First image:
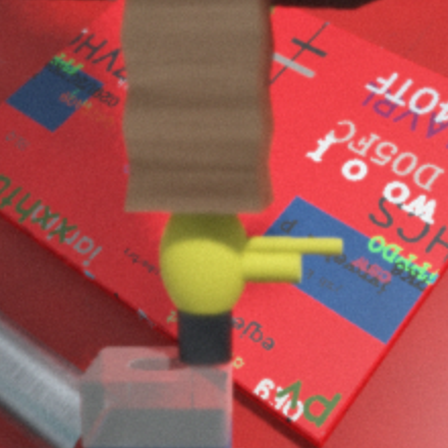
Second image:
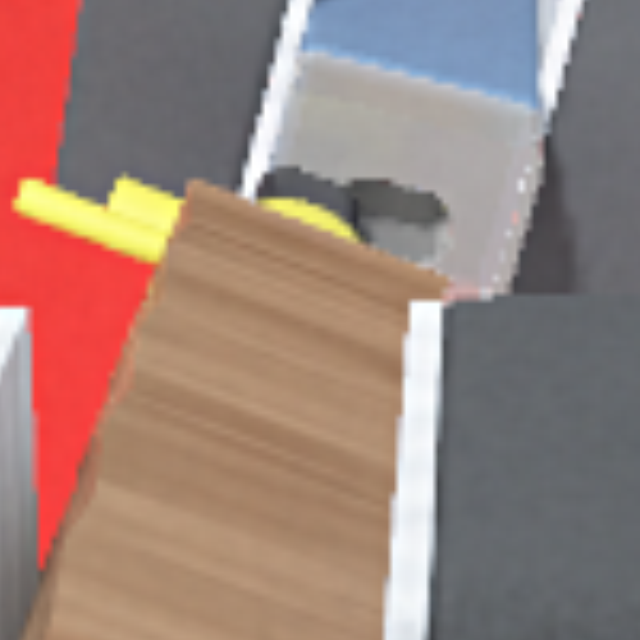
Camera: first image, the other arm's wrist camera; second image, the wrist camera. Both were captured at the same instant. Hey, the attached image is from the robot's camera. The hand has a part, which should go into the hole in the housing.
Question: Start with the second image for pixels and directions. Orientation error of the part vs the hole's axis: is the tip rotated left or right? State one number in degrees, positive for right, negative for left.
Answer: 0
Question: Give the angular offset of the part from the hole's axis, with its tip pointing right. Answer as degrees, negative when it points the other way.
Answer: 0
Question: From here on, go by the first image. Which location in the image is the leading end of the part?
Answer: (205, 359)
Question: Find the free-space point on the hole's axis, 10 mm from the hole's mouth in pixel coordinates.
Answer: (159, 255)
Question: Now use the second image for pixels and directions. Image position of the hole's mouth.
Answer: (390, 222)
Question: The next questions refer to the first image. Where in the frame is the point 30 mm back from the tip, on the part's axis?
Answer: (202, 21)
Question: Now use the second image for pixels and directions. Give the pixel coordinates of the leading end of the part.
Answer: (307, 201)
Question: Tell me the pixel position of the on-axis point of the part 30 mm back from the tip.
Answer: (235, 532)
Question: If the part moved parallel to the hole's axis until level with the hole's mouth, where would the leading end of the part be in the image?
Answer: (307, 198)
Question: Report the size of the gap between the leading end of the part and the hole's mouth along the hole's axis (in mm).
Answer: 0 mm
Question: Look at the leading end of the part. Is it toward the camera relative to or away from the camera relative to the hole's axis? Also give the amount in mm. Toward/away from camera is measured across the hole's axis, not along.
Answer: toward, 1 mm
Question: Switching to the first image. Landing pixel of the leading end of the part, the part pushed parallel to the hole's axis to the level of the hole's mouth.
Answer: (205, 363)
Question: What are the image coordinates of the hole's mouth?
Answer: (160, 363)
